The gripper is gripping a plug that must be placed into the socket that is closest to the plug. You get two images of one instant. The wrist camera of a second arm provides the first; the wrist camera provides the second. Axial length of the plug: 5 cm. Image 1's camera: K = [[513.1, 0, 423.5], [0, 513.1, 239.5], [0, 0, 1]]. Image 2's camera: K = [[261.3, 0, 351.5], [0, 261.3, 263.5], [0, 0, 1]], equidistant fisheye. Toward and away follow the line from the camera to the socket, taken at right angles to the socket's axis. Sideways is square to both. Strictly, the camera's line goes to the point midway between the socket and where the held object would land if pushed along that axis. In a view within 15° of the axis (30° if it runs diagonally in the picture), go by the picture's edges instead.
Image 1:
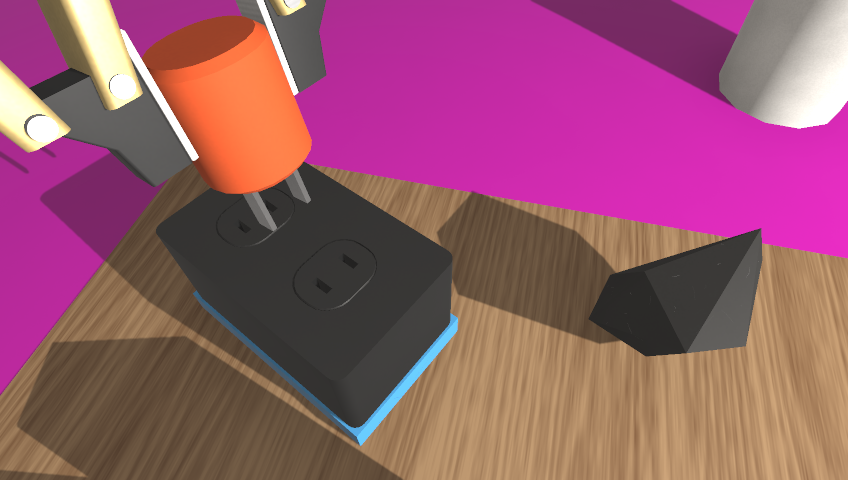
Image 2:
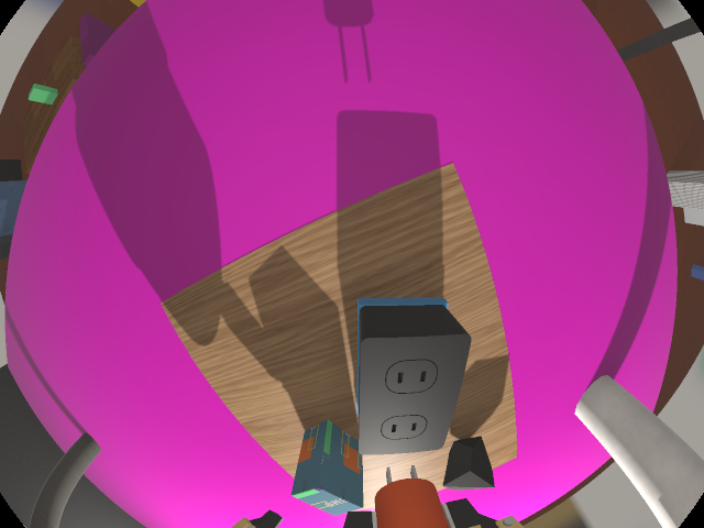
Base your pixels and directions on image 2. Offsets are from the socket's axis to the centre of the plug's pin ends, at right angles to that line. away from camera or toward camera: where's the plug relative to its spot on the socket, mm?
toward camera, 5.6 mm

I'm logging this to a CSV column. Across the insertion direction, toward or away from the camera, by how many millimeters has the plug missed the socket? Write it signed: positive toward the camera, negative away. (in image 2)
5.6

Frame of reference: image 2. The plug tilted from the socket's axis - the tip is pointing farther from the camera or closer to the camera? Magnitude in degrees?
11 degrees farther

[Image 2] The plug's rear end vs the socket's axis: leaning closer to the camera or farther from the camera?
Closer
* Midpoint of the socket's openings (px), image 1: (335, 272)
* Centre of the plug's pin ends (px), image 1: (286, 212)
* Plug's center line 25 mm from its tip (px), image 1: (248, 139)
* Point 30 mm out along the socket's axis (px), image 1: (318, 216)
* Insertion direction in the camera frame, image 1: [0.02, 0.61, 0.79]
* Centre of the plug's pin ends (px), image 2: (400, 469)
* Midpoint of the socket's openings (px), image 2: (404, 427)
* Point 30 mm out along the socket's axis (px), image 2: (411, 465)
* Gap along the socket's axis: 35.3 mm
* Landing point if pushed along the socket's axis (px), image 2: (393, 424)
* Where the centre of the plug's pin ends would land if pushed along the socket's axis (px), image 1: (310, 281)

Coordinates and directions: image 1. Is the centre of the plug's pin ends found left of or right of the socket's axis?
Left

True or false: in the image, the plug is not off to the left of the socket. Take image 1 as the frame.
False
